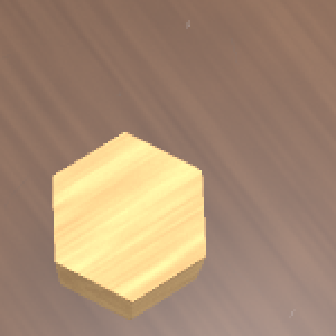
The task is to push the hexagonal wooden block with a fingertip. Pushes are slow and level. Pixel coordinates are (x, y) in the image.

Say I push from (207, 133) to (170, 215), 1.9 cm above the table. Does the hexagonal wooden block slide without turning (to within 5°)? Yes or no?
No

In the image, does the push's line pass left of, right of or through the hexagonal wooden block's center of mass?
Right of it

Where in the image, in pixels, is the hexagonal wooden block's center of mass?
(127, 230)

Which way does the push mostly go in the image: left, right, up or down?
down
